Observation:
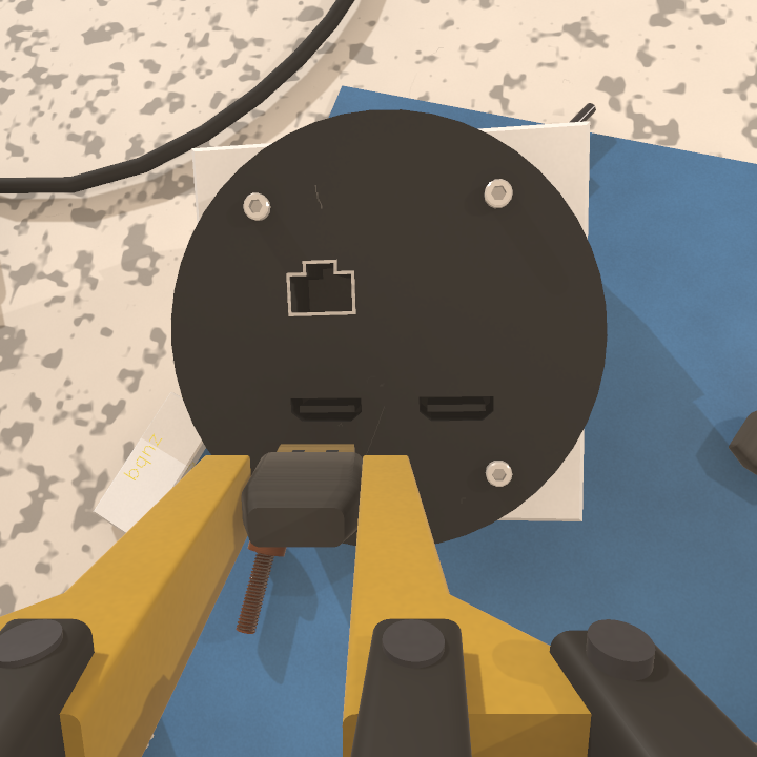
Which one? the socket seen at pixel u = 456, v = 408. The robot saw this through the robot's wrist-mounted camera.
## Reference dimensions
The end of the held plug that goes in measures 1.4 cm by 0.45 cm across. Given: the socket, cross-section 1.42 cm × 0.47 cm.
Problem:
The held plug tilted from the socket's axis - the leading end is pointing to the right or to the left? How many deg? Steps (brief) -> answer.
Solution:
Leading end at (318, 454)
20 mm back along its center line: (304, 499)
If it were straight, that would be at (288, 489)
The difference has a component of 15.1 px to the right
At about 6.3 px/mm, that's 15.1 / 6.3 = 2.4 mm
Its rear end leans asin(2.4 / 20) = 7° that way, so its leading end points to the left
=> left, 7 degrees
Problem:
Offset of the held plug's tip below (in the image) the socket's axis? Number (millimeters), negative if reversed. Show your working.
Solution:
Leading end at (318, 454), socket at (456, 408)
Gap along the axis ≈ 5.2 mm
Pushed straight in, it lands at (323, 447)
Its miss has a component of 42.4 px toward the bottom of the picture
Scale that way ≈ 4.98 px/mm
Offset = 42.4 / 4.98 = 8.5 mm
=> 8.5
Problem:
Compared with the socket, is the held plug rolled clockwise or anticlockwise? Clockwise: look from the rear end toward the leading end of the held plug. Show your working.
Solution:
Across its leading end, its midline runs from (281, 454) to (354, 454)
Matched to the socket, that would run from (281, 456) to (354, 453)
So it's rolled about 2° clockwise
=> clockwise
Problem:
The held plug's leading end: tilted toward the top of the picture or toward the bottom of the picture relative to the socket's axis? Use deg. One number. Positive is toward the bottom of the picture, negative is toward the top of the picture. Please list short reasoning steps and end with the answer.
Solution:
Leading end at (318, 454)
20 mm back along its center line: (304, 499)
If it were straight, that would be at (288, 489)
The difference has a component of 9.8 px toward the bottom of the picture
At about 6.21 px/mm, that's 9.8 / 6.21 = 1.6 mm
Its rear end leans asin(1.6 / 20) = 5° that way, so its leading end points toward the top of the picture
=> -5
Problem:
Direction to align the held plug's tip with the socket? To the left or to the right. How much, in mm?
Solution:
right, 26.1 mm
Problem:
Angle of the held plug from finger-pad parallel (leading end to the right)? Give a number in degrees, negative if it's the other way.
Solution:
0
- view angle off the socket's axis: 11 degrees
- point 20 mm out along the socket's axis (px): (459, 432)
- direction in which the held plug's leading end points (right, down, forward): [0.00, -0.21, 0.98]
